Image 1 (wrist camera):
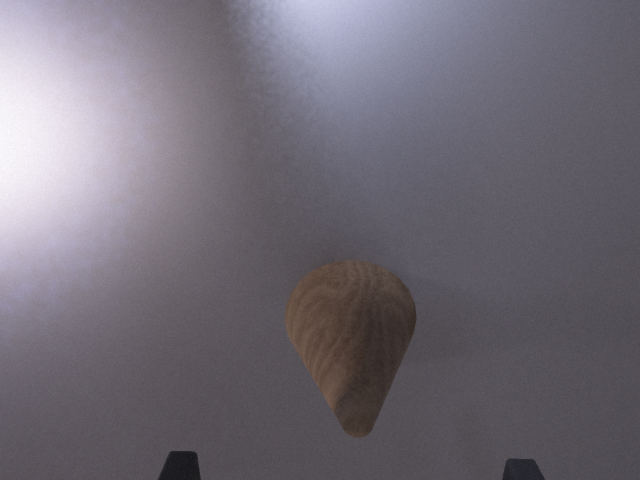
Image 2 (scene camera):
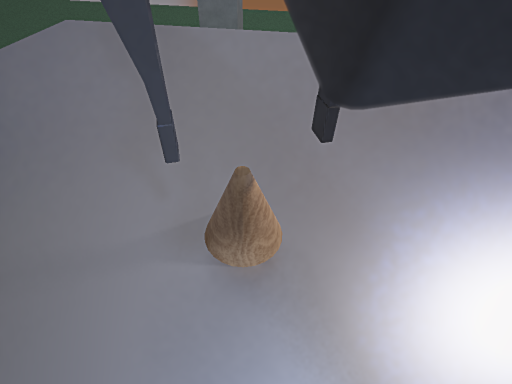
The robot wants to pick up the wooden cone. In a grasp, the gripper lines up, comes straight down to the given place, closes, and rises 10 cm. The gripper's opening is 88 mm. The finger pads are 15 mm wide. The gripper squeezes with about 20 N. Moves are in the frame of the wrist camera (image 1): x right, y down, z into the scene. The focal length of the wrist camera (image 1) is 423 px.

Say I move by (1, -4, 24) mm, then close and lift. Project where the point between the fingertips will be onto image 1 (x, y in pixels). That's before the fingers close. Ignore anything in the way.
(347, 427)

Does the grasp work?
No
